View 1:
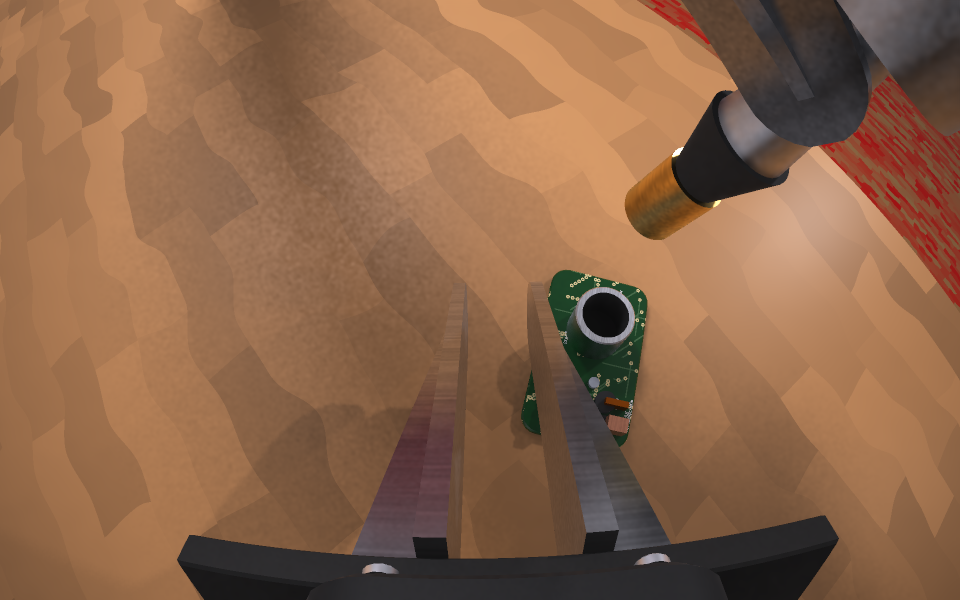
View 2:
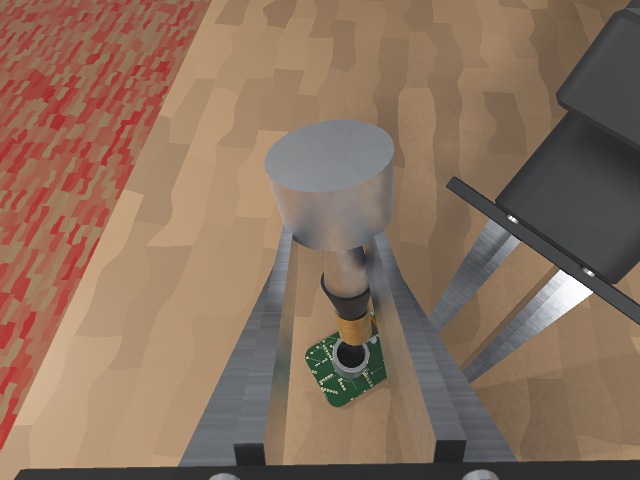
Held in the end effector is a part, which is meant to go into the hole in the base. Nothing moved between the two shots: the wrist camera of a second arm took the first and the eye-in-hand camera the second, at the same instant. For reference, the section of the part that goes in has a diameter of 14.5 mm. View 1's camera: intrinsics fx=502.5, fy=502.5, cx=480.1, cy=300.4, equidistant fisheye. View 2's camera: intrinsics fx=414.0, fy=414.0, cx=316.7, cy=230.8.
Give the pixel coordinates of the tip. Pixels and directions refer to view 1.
(648, 213)
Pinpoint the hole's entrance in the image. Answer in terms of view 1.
(606, 314)
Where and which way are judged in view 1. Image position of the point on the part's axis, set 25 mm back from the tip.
(717, 162)
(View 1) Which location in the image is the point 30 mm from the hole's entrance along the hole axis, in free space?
(633, 273)
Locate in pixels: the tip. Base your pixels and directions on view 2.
(355, 331)
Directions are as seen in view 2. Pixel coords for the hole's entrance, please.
(351, 353)
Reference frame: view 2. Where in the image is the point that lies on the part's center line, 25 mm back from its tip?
(350, 296)
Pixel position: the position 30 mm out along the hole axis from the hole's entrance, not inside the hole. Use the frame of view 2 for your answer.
(354, 337)
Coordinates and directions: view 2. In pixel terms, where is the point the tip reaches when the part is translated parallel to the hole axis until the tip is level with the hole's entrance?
(349, 362)
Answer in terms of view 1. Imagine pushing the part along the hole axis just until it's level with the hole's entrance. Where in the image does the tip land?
(596, 303)
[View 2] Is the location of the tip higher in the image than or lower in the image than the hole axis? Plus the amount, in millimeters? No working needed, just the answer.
5 mm lower
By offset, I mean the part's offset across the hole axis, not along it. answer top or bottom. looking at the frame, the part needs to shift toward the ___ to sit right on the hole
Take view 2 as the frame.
top
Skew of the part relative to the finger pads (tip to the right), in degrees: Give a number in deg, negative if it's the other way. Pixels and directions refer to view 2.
7
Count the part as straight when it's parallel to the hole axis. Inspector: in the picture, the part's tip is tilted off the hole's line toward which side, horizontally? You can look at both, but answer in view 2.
Right
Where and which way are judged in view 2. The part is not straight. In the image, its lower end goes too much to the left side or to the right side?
right
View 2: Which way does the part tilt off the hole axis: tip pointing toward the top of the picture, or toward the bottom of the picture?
down
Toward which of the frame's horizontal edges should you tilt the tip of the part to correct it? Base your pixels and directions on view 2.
Toward the top edge
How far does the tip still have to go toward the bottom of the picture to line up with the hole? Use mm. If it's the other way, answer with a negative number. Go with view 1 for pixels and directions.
4
